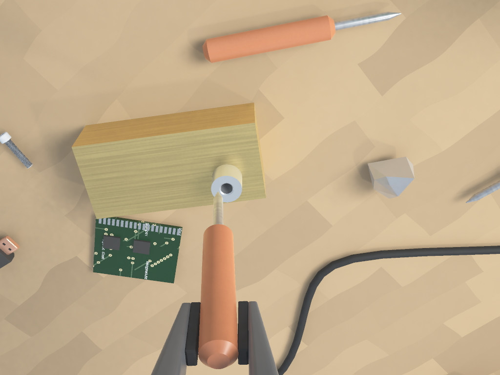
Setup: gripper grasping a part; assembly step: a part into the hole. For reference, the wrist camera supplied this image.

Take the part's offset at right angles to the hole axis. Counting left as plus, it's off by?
2.9 mm
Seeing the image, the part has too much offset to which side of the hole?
The left
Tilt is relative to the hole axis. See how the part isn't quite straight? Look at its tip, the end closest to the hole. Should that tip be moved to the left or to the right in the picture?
Right
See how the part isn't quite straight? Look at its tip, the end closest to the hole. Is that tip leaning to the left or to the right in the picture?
Left
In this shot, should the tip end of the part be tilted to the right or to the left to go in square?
It should be tilted to the right.
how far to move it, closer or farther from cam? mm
farther, 9.2 mm
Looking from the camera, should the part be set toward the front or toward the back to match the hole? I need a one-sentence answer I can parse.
It should be set toward the back.
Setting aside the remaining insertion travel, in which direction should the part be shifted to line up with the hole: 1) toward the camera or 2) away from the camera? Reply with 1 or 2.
2
